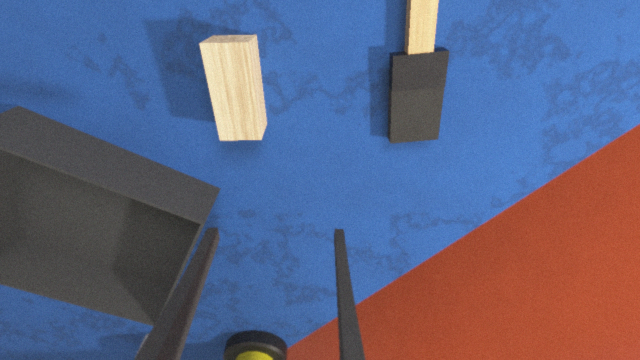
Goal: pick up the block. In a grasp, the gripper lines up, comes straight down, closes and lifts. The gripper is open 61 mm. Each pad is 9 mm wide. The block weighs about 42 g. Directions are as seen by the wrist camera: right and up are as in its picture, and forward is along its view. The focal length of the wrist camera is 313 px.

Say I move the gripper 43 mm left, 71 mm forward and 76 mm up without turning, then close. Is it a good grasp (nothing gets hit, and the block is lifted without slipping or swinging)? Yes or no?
Yes

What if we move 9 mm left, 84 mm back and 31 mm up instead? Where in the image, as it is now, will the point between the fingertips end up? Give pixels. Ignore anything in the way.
[197, 169]

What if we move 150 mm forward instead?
[297, 207]

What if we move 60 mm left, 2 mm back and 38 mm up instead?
[160, 161]

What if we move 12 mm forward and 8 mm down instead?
[279, 243]
